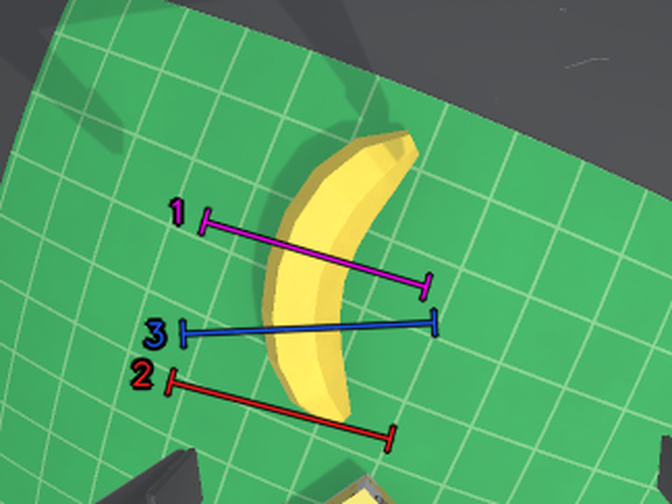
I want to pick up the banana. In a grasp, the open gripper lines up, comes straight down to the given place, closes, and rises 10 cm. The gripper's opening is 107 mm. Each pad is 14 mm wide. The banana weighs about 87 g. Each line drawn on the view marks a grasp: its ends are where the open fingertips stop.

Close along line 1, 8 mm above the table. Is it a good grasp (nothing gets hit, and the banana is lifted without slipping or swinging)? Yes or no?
Yes
